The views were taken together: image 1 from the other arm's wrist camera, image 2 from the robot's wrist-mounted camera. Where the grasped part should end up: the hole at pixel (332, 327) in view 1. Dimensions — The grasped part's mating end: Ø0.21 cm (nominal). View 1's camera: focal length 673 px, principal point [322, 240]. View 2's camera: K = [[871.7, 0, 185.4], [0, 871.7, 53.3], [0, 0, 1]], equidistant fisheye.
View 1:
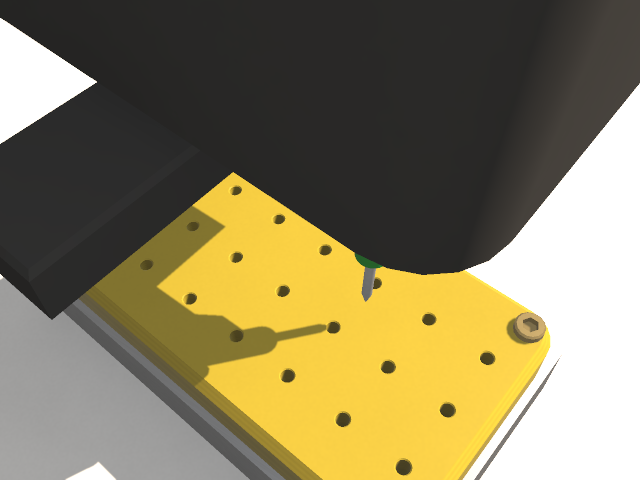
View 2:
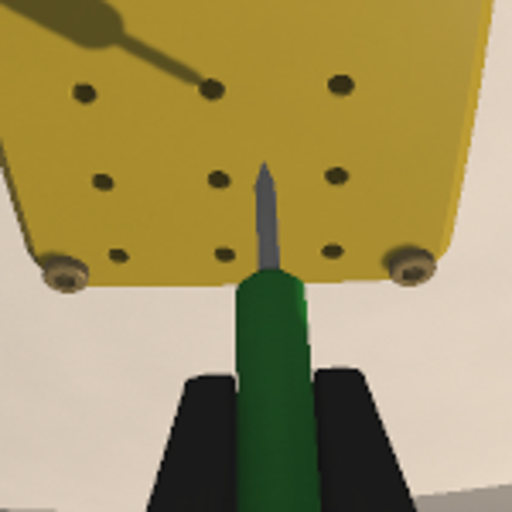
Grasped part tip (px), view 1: [365, 301]
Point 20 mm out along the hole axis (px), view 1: [331, 271]
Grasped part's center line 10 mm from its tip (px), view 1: [369, 273]
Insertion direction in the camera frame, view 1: [0.02, 0.60, 0.80]
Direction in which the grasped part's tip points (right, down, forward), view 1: [-0.02, 0.59, 0.80]
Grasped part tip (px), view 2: [263, 162]
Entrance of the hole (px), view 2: [210, 90]
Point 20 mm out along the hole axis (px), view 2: [204, 231]
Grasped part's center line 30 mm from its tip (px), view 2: [276, 426]
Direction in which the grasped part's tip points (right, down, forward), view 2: [0.02, -0.64, 0.77]
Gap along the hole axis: 0.7 cm
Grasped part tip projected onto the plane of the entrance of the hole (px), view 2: [262, 116]
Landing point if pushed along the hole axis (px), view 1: [364, 319]
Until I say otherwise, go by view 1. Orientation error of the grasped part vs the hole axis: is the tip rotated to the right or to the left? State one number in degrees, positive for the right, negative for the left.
-3
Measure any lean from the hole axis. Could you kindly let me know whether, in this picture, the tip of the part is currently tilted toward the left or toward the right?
The tip is tilted toward the left.
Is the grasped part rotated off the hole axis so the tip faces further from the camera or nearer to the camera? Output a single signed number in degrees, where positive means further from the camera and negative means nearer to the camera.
+1
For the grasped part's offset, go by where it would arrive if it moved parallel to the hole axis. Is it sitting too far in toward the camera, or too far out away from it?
Too far out away from it
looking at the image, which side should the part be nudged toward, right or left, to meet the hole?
left
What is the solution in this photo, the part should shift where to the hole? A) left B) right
A
